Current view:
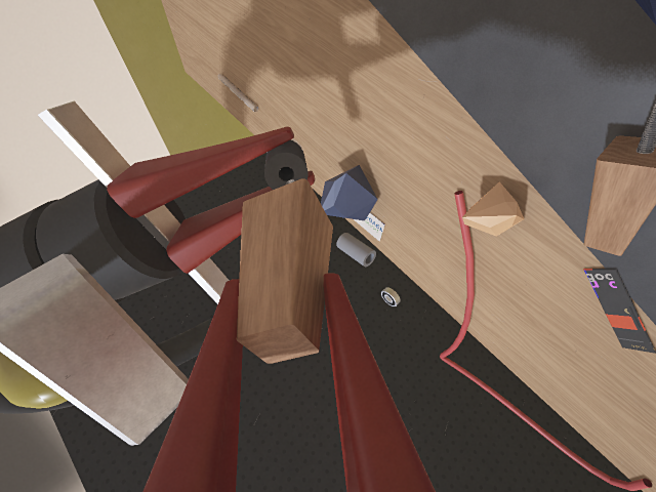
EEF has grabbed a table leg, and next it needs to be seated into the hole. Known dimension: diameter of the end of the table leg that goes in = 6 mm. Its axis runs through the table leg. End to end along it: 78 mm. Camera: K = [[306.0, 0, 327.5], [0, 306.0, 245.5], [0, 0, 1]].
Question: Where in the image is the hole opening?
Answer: x=286, y=174
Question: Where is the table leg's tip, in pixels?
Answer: x=292, y=185
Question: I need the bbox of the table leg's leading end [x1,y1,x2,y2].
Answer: [286, 179, 298, 190]
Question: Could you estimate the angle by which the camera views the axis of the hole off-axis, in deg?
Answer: 20
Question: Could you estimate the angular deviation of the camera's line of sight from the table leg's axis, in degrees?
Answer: 34
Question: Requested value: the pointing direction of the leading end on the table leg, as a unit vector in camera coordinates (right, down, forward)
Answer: [-0.04, -0.71, 0.71]
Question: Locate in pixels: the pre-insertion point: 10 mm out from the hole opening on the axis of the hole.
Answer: x=286, y=182
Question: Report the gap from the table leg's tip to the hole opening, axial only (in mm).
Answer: 8.9
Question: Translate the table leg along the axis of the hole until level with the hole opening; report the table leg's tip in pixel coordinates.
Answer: x=291, y=177
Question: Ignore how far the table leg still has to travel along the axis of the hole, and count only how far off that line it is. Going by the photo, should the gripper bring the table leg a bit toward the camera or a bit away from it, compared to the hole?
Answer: A bit toward the camera, 1.9 mm.
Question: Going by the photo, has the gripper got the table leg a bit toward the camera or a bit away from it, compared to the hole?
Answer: A bit away from the camera, 1.9 mm.
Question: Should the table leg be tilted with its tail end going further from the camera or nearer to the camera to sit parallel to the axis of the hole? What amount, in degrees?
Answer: 11° nearer
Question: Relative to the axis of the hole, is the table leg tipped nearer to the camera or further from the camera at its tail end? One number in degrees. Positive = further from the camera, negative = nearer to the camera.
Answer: 11
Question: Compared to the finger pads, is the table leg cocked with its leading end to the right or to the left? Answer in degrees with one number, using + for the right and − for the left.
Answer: 5
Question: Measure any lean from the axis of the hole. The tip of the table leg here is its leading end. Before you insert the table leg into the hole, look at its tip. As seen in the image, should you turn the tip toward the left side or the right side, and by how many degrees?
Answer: The left side, 5 degrees
